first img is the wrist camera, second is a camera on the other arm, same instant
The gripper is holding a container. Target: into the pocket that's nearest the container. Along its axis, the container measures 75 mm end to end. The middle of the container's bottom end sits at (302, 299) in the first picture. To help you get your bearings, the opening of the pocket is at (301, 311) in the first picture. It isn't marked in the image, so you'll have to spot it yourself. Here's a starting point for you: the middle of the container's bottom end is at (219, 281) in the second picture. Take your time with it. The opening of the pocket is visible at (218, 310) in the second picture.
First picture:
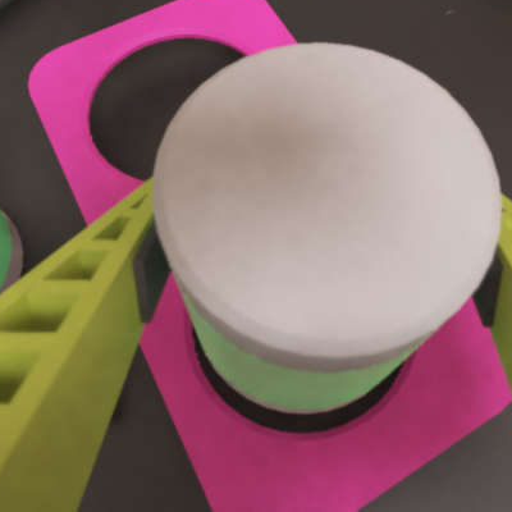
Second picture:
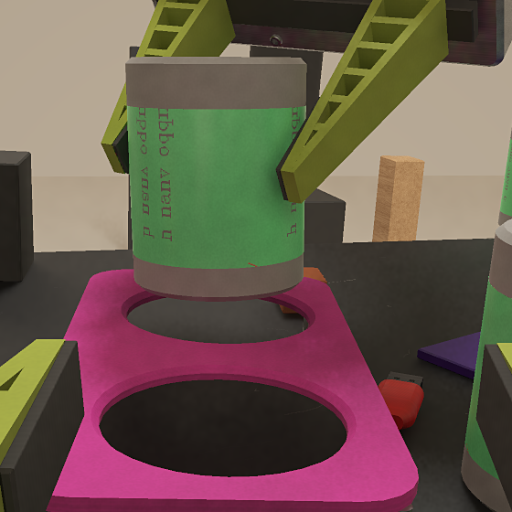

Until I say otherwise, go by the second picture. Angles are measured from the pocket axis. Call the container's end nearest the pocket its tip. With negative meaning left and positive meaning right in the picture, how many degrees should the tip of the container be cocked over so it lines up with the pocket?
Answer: -3°
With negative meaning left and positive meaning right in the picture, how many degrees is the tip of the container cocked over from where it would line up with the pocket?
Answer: 3°
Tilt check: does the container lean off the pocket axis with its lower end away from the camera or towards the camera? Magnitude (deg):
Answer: Towards, 2 degrees
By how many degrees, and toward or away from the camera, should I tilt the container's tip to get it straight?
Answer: 2 degrees, away from the camera.
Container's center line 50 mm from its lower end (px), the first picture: (318, 229)
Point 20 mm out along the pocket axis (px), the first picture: (301, 290)
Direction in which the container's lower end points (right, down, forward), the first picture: [-0.07, 0.48, 0.88]
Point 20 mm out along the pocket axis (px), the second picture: (221, 255)
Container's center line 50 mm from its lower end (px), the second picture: (217, 134)
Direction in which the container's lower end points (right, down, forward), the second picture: [0.00, 0.96, 0.29]
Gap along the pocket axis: 0.0107 m
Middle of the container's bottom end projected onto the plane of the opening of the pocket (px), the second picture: (217, 310)
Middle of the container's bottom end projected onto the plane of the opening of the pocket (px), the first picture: (302, 310)
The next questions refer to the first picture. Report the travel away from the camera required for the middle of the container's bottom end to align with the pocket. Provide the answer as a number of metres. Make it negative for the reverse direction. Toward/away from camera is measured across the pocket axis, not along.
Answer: -0.0004
